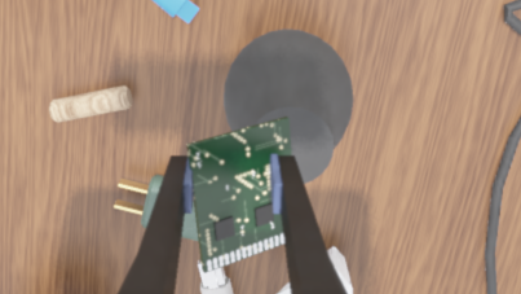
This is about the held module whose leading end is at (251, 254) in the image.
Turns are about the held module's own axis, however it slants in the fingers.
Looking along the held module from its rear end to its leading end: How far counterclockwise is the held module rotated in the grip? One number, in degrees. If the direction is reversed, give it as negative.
28
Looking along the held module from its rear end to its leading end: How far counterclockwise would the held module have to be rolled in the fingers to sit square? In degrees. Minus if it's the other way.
-28
